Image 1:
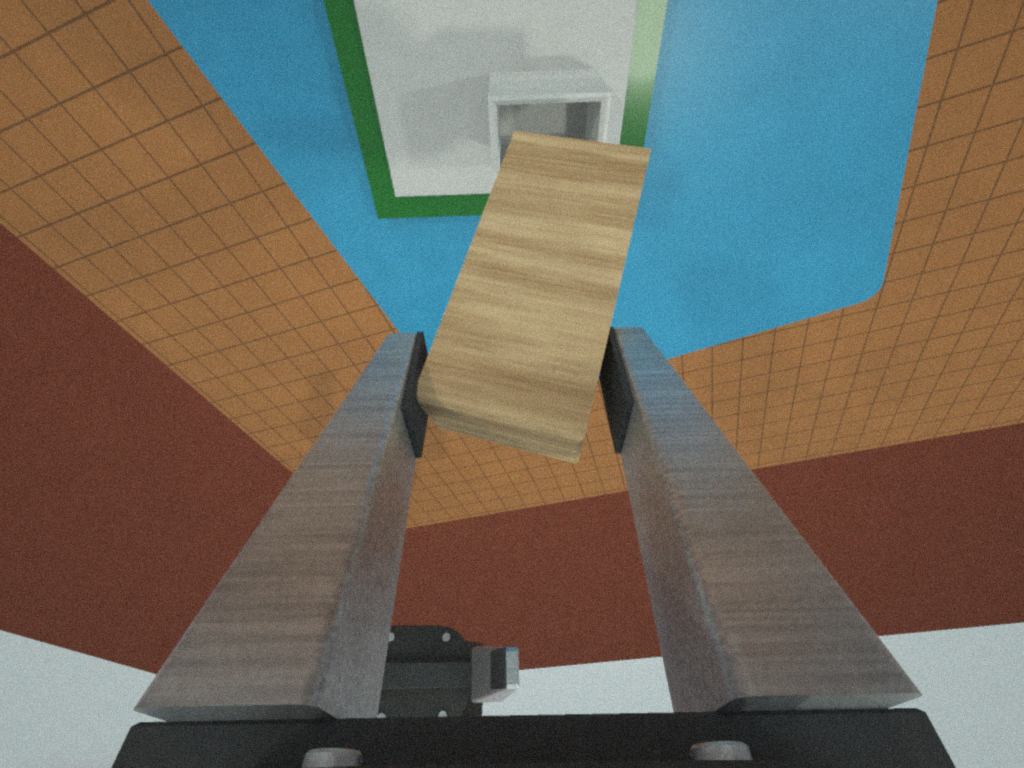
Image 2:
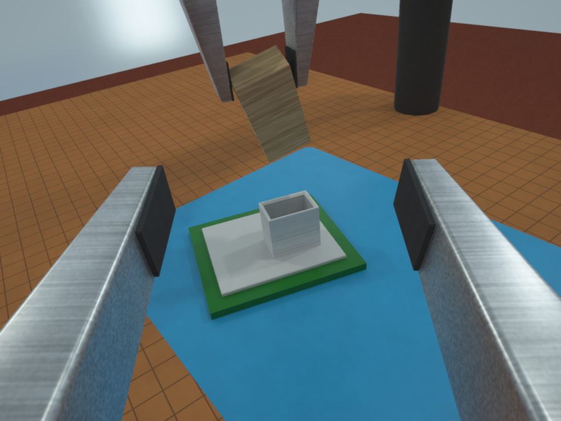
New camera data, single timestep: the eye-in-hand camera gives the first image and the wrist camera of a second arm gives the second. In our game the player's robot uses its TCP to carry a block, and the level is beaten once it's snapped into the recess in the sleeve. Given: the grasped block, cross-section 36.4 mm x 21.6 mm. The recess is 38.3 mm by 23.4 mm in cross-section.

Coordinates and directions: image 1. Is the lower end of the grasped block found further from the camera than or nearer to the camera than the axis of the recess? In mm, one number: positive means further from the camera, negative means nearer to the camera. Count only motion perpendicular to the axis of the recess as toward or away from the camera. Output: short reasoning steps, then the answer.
Image 1: tip at [579, 170], recess at [548, 139]
Image 2: tip at [285, 143], recess at [288, 204]
Let g be the gap along the axis, d the offset away from image 1's camera, and s the offset to the right in image 1
s ≈ 6.9 mm
In image 1 it looks 9.9 mm out along the axis: 0.29 g + 0.96 d - 0.06 s = 9.9
In image 2 it looks 48.8 mm out along the axis: 0.83 g - 0.46 d + 0.32 s = 48.8
Solving: g = 53.2 mm, d = -5.3 mm
So: -5.3

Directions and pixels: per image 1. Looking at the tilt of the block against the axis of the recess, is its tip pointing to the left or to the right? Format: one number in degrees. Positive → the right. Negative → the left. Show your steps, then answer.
Tip at [579, 170]
50 mm back along its center line: [534, 320]
If it were straight, that would be at [607, 259]
The difference has a component of 89.9 px to the left
At about 4.49 px/mm, that's 89.9 / 4.49 = 20.0 mm
Its back end leans asin(20.0 / 50) = 24° that way, so its tip points to the right
So: 24

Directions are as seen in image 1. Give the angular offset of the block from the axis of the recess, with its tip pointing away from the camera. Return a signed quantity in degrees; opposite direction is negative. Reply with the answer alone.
-18
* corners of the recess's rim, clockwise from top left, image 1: [496, 106], [602, 102], [595, 170], [499, 173]
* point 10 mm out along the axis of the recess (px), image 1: [550, 148]
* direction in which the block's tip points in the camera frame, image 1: [0.27, -0.90, 0.34]
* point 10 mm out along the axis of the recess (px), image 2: [287, 195]
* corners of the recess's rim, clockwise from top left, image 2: [262, 203], [303, 192], [314, 206], [271, 218]
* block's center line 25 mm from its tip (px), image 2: [277, 123]
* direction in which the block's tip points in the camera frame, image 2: [0.23, 0.44, 0.87]
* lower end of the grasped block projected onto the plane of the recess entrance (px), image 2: [290, 199]
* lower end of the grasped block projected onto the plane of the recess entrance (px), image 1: [562, 117]

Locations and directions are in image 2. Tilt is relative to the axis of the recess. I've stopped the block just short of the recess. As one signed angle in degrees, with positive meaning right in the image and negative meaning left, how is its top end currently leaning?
-10°

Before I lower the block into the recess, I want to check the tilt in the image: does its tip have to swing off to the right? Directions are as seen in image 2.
No
